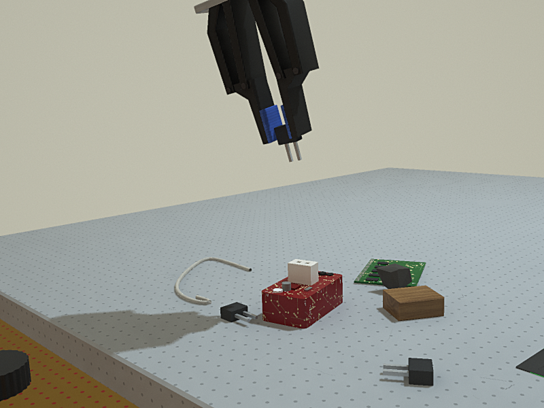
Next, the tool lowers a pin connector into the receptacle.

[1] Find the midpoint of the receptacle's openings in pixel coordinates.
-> (302, 262)
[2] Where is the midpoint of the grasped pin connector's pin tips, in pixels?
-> (295, 160)
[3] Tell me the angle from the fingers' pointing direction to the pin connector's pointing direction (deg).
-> 0.0°
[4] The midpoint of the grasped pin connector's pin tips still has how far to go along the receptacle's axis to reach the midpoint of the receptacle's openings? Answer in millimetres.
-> 81.9 mm
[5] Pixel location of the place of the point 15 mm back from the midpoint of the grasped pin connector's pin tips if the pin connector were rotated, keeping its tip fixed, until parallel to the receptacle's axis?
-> (295, 141)
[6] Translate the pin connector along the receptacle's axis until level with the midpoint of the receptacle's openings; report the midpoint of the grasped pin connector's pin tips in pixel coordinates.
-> (298, 262)
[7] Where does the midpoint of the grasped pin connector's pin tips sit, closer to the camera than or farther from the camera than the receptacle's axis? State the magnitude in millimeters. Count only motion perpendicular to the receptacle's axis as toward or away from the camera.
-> Hard to tell from this view: probably between 5.0 mm closer and 8.0 mm farther. A closer look or another angle would help.
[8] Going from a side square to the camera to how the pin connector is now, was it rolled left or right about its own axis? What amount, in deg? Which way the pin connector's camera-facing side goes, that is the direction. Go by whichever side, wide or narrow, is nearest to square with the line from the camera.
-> Can't tell exactly from this view: probably between 57.0° left and 21.0° left. A closer look or another angle would help.
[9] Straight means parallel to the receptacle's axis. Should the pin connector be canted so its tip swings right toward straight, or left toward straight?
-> Left
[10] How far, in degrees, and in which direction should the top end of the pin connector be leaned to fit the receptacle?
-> 13.9° to the right
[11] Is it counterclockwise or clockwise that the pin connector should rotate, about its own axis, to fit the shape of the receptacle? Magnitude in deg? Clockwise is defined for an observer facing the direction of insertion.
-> Unclear from this view: probably between 11.0° clockwise and 24.0° counterclockwise. I'd look again from closer, or from another side.
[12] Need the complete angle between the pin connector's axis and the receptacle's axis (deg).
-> 14.3°
